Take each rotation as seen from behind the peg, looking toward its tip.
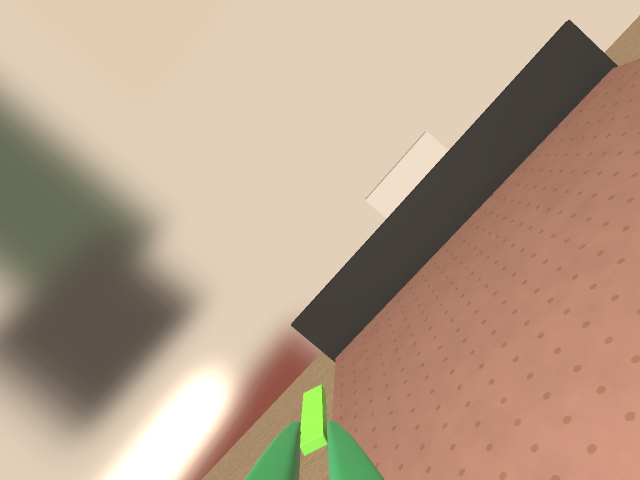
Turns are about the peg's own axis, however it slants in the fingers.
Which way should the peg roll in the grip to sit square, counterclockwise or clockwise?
Clockwise

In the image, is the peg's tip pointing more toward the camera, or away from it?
Away
